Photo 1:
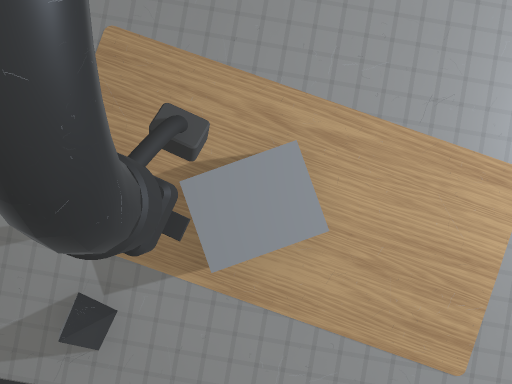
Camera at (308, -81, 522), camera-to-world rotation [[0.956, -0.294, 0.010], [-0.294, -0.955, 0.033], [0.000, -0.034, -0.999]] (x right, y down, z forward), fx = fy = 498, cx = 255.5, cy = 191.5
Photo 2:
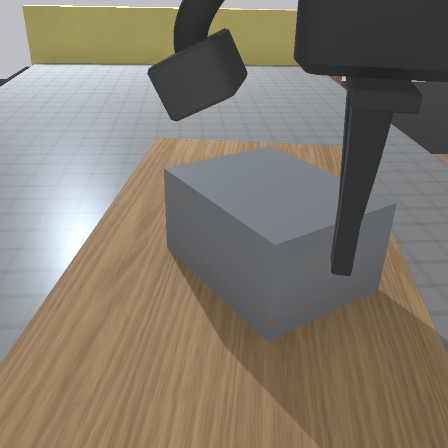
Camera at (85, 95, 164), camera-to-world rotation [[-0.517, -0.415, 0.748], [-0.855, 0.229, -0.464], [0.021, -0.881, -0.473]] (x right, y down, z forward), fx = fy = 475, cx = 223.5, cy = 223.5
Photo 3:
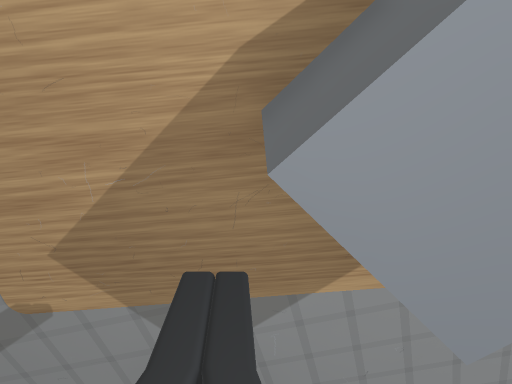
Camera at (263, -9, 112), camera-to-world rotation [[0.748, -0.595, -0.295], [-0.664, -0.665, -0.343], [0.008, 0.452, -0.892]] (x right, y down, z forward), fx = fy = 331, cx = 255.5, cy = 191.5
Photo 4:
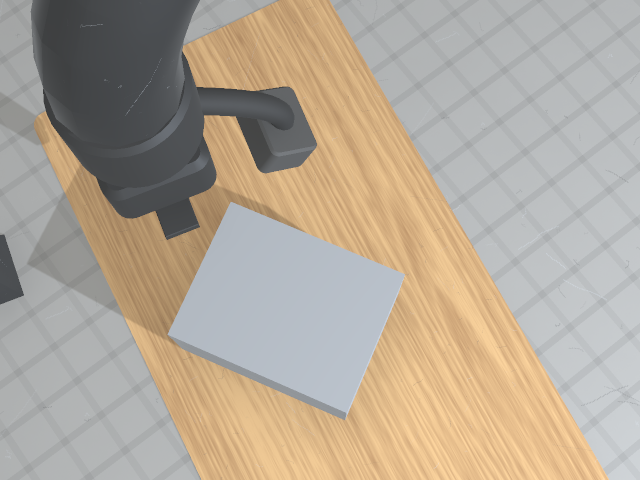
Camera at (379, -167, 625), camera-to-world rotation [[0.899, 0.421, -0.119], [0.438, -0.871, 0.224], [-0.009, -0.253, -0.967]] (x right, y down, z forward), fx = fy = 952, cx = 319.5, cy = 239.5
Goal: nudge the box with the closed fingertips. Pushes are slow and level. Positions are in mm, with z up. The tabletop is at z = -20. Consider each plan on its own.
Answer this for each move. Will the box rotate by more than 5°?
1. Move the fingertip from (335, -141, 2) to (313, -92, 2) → No
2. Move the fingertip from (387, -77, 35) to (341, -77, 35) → No
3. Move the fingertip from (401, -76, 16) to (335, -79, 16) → No
